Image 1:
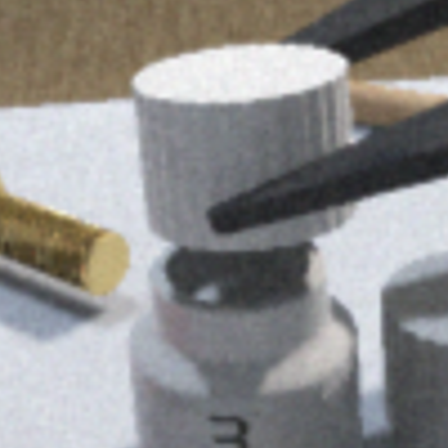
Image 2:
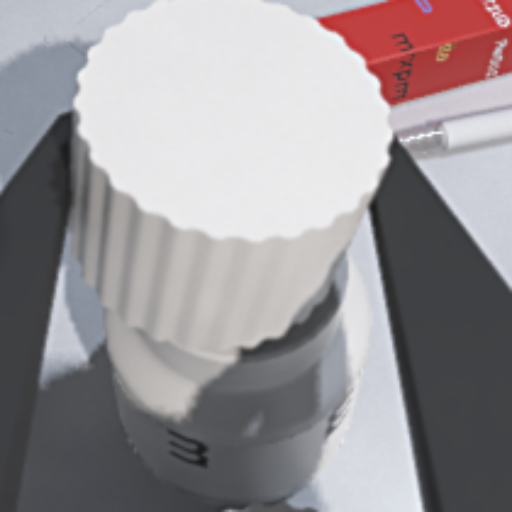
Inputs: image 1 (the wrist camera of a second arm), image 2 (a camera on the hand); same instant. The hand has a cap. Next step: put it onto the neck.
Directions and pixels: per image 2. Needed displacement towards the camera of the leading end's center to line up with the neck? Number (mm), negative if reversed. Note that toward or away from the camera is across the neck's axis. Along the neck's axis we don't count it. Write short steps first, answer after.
Image 2: leading end at [206, 226], neck at [238, 260]
Image 1: leading end at [251, 213], neck at [237, 264]
Let g be the gap along the axis, d the offset away from image 2's camera, and s the offset to the right in image 2
s ≈ -4.9 mm
In image 2 it looks 4.7 mm out along the axis: 0.53 g + 0.85 d + 0.03 s = 4.7
In image 1 it looks 9.3 mm out along the axis: 0.87 g - 0.1 d + 0.48 s = 9.3
Solving: g = 13.1 mm, d = -2.5 mm
Answer: -2.5

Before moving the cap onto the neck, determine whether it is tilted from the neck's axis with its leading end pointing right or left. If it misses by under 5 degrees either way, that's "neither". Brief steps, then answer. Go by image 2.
Leading end at [206, 226]
20 mm back along its center line: [227, 140]
If it were straight, that would be at [204, 138]
The difference has a component of 22.6 px right
At about 7.84 px/mm, that's 22.6 / 7.84 = 2.9 mm
Its top leans asin(2.9 / 20) = 8° that way, so its leading end points left
Answer: Left
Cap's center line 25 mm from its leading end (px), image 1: [240, 83]
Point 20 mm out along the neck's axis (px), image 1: [230, 170]
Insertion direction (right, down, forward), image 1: [0.07, 0.93, 0.37]
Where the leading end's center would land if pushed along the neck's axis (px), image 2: [207, 273]
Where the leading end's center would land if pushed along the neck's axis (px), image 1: [256, 274]

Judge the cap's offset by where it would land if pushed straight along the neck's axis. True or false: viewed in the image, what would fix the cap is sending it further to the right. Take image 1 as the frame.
False
